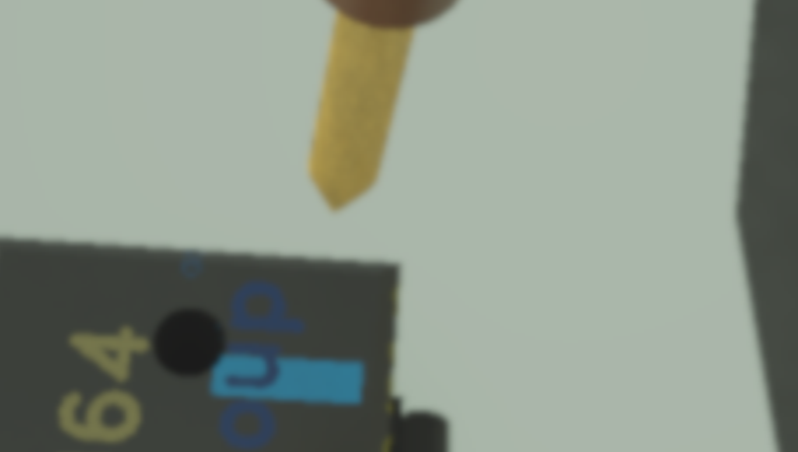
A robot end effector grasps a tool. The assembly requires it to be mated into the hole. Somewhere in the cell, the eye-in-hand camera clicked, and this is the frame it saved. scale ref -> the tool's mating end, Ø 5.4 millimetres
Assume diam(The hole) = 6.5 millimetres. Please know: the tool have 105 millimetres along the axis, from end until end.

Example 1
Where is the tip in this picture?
(334, 207)

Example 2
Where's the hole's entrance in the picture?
(189, 342)

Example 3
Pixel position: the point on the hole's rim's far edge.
(188, 307)

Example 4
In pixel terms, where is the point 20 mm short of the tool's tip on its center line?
(358, 100)

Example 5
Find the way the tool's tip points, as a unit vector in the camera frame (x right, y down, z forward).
[-0.16, 0.44, 0.88]

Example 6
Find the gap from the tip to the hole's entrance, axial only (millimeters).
30.4

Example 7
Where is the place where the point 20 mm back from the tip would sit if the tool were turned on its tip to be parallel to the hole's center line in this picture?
(338, 98)

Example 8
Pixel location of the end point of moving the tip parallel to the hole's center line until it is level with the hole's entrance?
(330, 341)

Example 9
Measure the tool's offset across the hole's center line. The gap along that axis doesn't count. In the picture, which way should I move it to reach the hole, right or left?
left

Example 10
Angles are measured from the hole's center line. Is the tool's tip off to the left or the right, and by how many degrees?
The left, 4°

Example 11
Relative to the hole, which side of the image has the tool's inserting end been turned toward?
Left
